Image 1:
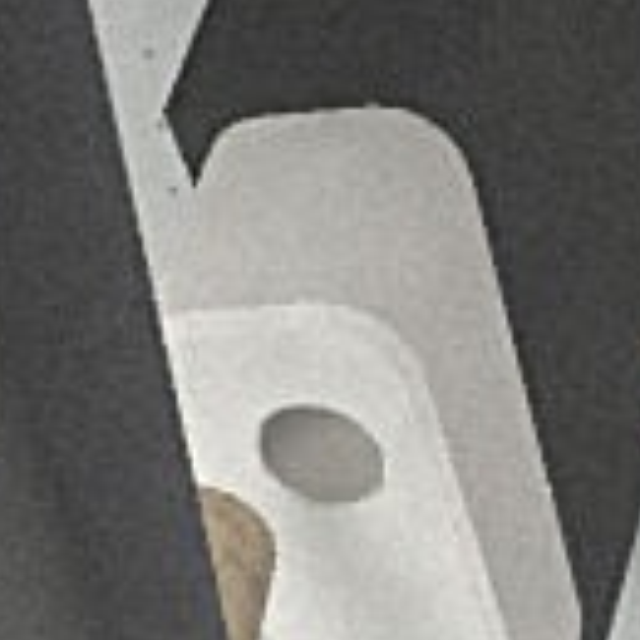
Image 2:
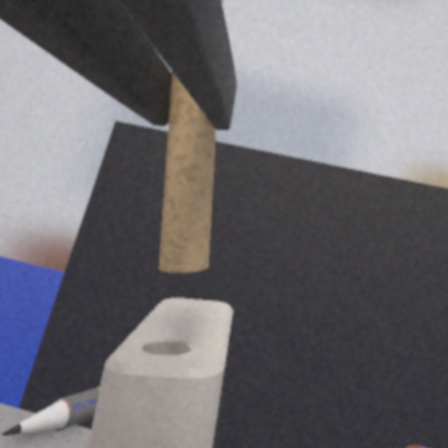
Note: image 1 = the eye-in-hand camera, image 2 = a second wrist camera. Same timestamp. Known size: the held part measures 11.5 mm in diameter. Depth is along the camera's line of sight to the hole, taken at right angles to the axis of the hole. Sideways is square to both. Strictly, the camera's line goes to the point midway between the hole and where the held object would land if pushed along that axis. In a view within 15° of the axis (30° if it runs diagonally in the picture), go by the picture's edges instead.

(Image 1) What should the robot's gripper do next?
Tilt the held part's tail end 2.5 degrees left and 7.5 degrees farther from the camera, pivoting on its tip. Move the held part 7 mm right and 8 mm farther from the camera. Then guide it straight in.
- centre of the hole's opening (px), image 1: (320, 460)
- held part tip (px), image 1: (207, 542)
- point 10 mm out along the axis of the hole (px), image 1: (299, 537)
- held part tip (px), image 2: (184, 267)
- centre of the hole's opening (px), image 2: (167, 346)
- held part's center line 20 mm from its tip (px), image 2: (189, 184)
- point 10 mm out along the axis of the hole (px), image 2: (174, 305)
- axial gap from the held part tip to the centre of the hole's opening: 21 mm
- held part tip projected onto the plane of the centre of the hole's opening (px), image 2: (167, 361)
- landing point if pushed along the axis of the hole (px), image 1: (262, 367)

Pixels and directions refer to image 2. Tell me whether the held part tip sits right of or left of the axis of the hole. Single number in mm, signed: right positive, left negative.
1

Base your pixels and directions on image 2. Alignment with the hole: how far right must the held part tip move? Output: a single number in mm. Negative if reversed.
-1
